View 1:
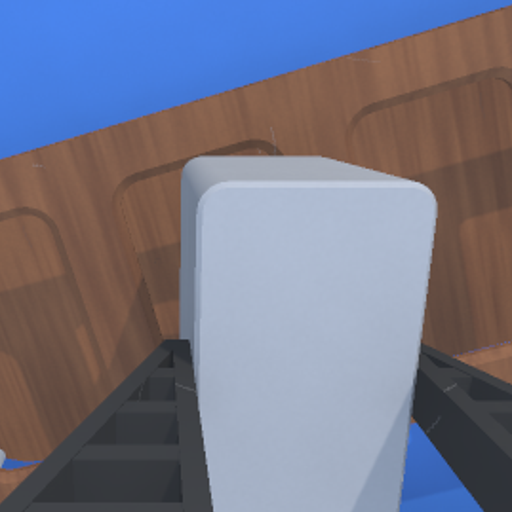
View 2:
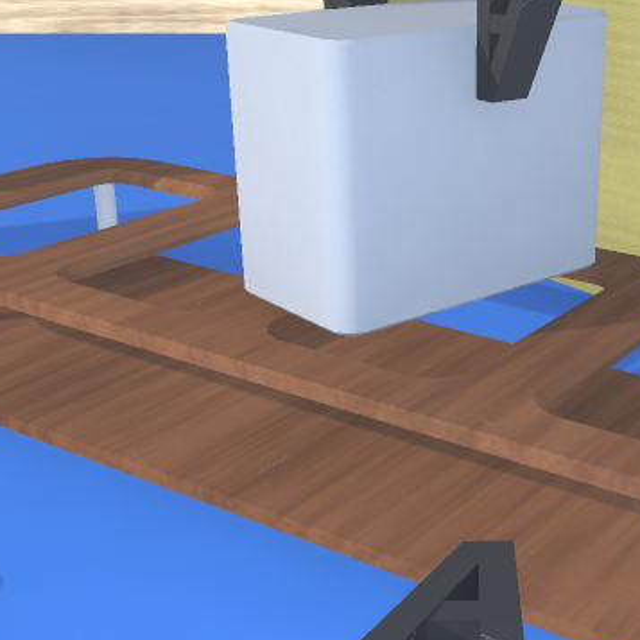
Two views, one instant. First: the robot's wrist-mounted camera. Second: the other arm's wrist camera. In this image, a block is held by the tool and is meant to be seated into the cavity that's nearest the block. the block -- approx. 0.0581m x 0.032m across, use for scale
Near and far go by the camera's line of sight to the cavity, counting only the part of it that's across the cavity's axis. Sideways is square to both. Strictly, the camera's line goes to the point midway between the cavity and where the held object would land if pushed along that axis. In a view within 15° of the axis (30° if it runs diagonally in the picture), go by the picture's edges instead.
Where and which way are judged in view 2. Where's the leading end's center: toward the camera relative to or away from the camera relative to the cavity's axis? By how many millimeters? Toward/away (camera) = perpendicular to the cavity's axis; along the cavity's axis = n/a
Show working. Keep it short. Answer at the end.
View 2: leading end at (425, 276), cavity at (453, 300)
View 1: leading end at (253, 291), cavity at (228, 296)
Let g be the gap along the axis, d the offset away from view 2's camera, and s the offset to the right in view 2
s ≈ -5.0 mm
In view 2 it looks 4.1 mm out along the axis: 0.94 g + 0.34 d = 4.1
In view 1 it looks 0.7 mm out along the axis: 0.34 g + 0.82 d + 0.46 s = 0.7
Solving: g = 3.6 mm, d = 2.2 mm
So: Away, 2.2 mm
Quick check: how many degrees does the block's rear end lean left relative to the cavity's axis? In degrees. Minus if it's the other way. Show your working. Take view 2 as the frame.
Leading end at (425, 276)
30 mm back along its center line: (423, 105)
If it were straight, that would be at (427, 105)
The difference has a component of 3.3 px left
At about 5.99 px/mm, that's 3.3 / 5.99 = 0.6 mm
Its rear end leans asin(0.6 / 30) = 1° that way, so its leading end points right
So: 1
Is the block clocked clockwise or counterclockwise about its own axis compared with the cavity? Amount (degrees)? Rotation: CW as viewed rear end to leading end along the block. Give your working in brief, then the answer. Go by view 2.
Across its leading end, its midline runs from (291, 313) to (539, 245)
Matched to the cavity, that would run from (325, 324) to (506, 237)
So it's rolled about 16° clockwise
So: Clockwise, 16 degrees
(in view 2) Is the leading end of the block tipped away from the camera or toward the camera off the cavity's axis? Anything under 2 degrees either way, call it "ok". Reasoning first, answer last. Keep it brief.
Leading end at (425, 276)
30 mm back along its center line: (423, 105)
If it were straight, that would be at (427, 105)
The difference has a component of 0.1 px toward the camera
At about 1.16 px/mm, that's 0.1 / 1.16 = 0.1 mm
Its rear end leans asin(0.1 / 30) = 0° that way
So: ok
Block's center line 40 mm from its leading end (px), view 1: (297, 371)
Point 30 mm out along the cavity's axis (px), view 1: (248, 352)
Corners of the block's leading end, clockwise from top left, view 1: (184, 159), (334, 159), (314, 409), (181, 409)
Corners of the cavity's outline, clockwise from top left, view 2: (265, 330), (463, 242), (617, 274), (440, 378)
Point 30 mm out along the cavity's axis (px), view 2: (456, 130)
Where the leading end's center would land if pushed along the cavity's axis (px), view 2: (425, 295)
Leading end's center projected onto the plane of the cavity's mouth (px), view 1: (251, 286)
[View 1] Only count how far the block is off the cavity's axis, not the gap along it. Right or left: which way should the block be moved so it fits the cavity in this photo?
left
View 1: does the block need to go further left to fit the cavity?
yes
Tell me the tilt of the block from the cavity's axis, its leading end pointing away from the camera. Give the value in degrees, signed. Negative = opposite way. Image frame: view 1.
1
